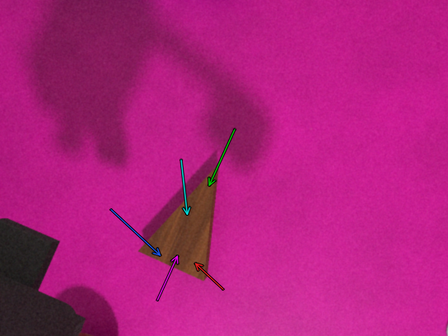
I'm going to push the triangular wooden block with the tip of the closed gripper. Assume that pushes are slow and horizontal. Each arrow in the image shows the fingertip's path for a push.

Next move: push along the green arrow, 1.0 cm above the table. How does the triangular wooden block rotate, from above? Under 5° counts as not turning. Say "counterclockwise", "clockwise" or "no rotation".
no rotation
